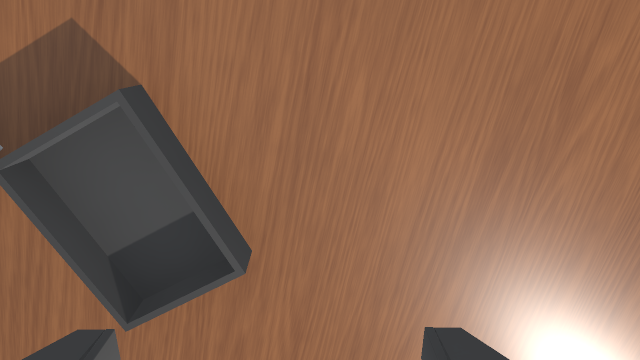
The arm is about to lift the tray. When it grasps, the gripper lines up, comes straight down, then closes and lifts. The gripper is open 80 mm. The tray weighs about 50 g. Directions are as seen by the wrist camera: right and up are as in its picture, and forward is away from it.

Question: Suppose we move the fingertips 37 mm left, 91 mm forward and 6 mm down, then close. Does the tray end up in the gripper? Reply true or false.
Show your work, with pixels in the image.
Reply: Open fingertips: (139, 279) and (300, 278)
Their height above the table: 36 mm
Way in: clear.
Between the pads: nothing. They close 11 mm short of it.
Answer: false
